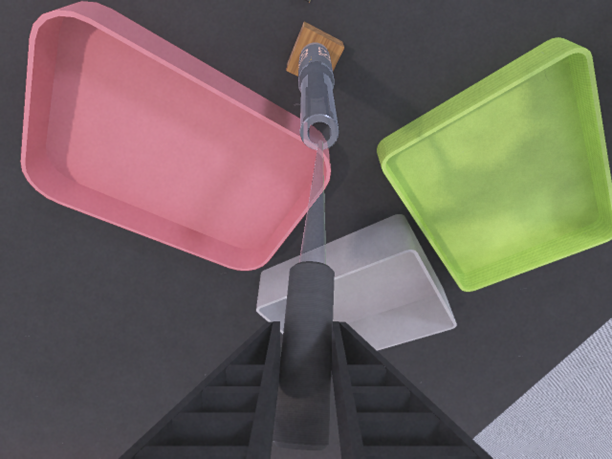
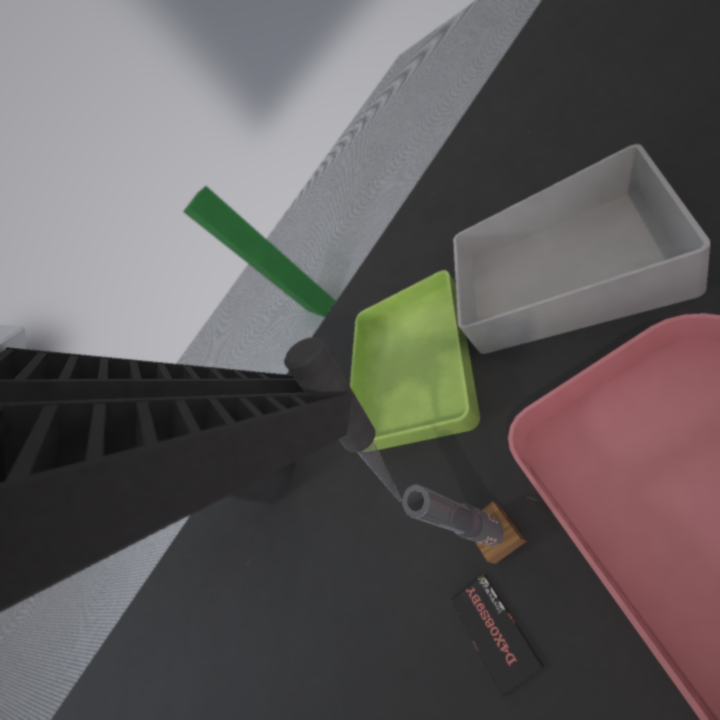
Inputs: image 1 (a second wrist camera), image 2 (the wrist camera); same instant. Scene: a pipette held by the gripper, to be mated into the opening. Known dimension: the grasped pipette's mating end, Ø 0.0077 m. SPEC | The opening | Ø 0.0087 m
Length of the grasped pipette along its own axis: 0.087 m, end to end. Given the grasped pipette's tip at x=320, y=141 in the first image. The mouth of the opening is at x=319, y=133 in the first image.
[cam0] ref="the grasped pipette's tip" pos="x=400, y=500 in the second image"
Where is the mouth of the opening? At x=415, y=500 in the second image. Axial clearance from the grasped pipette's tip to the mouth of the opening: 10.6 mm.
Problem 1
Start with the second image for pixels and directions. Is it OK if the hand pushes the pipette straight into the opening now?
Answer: No. Tilt the pipette's tail end 18° toward the bottom of the picture and 9° further from the camera, pivoting on its tip. Move the pipette 2.0 mm toward the top of the picture and 0.6 mm nearer to the camera. Then push it straight in.
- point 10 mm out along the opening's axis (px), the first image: x=320, y=146
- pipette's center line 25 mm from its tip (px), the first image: x=316, y=204
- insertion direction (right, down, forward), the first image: [0.00, -0.66, 0.75]
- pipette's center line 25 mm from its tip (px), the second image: x=380, y=469
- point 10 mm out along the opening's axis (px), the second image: x=403, y=495
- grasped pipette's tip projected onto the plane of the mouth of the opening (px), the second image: x=413, y=504
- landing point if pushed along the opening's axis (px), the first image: x=319, y=127
